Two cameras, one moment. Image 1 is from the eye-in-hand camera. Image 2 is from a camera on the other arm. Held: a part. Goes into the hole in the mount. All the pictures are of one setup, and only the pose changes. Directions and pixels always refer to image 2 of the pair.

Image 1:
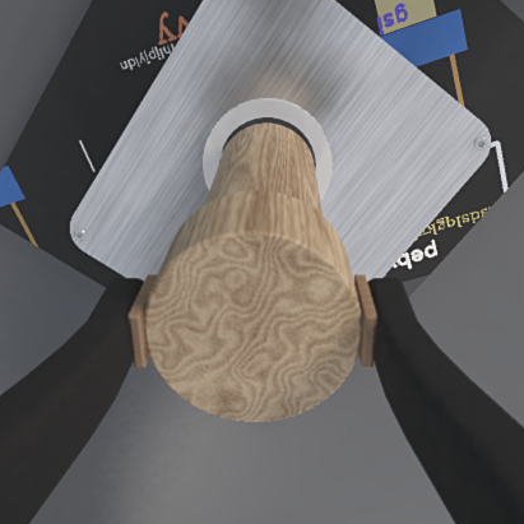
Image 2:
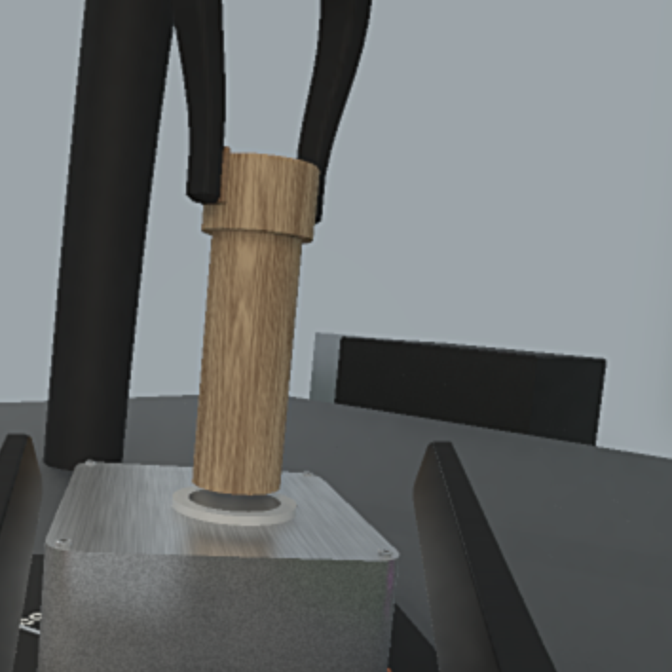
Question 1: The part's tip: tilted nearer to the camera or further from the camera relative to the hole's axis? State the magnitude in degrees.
0 deg

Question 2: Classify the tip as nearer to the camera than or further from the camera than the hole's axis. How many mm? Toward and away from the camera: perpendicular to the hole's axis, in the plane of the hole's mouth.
0 mm
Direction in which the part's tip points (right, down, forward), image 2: [-0.09, 0.99, 0.10]

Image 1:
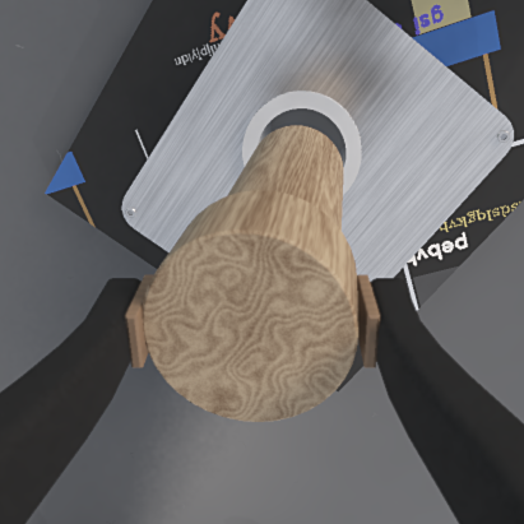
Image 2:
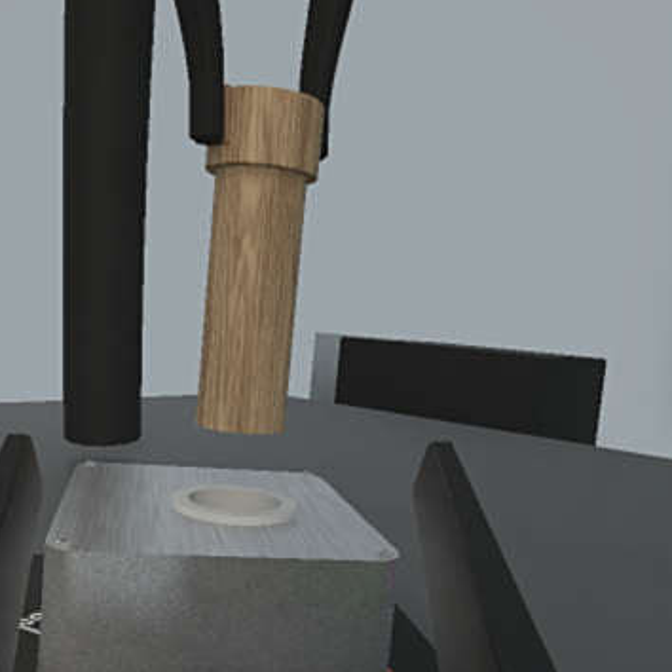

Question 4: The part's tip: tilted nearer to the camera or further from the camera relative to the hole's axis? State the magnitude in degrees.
0 deg

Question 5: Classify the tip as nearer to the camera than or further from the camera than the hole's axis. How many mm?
0 mm
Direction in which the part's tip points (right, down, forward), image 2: [-0.09, 0.99, 0.10]
